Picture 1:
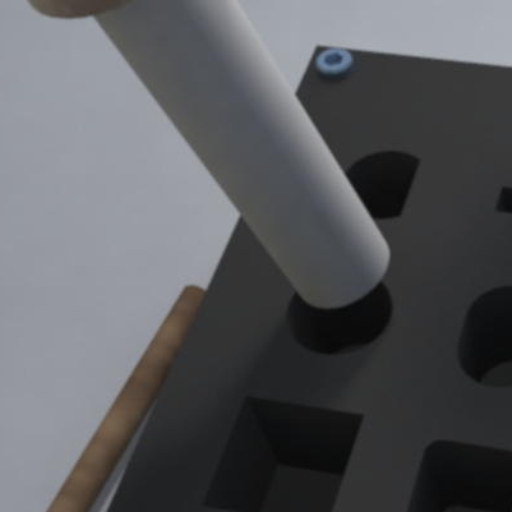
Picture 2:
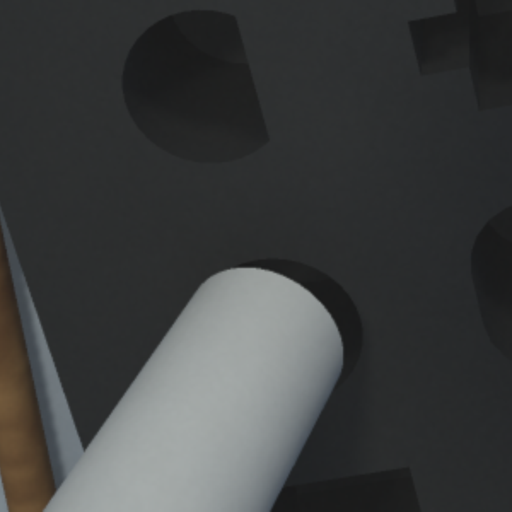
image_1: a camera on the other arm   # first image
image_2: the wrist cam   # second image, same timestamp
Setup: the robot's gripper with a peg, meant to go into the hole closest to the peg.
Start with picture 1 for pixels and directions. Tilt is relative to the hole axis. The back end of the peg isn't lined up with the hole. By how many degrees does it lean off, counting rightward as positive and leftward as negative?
-13°

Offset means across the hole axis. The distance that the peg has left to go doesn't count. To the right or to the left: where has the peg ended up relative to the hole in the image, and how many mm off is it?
To the right, 2.5 mm

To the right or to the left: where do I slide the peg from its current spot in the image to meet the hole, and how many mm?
To the left, 2.5 mm

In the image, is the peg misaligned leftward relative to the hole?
No

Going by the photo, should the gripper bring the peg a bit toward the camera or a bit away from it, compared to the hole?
A bit toward the camera, 3.1 mm.

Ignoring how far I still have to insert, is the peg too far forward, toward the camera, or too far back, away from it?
It's too far back.

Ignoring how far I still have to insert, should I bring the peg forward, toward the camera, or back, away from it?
I should bring it forward.

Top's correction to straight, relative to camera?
7° toward the camera.

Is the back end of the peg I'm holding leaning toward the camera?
No.

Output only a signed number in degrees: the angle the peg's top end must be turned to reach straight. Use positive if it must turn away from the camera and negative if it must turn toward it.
-7
